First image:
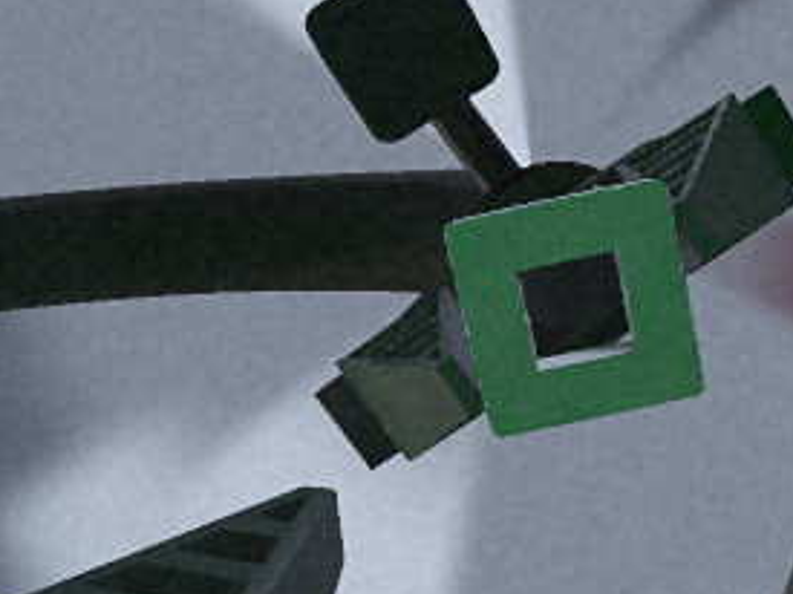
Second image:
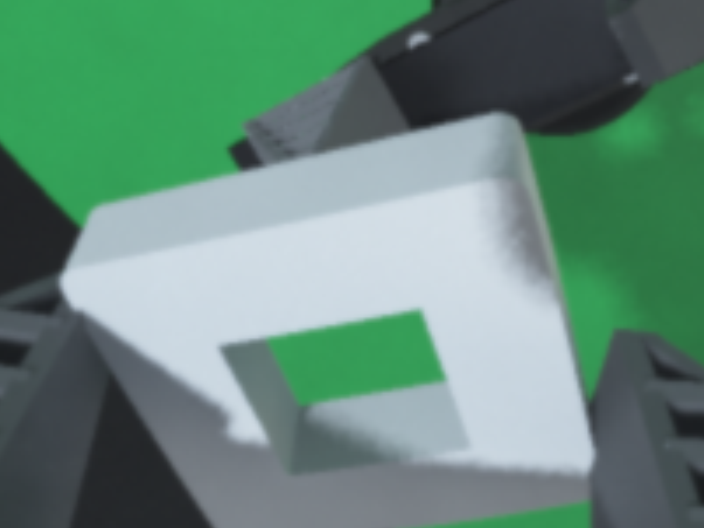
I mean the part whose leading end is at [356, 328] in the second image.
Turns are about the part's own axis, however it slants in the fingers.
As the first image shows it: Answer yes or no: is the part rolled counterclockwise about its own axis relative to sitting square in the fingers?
No
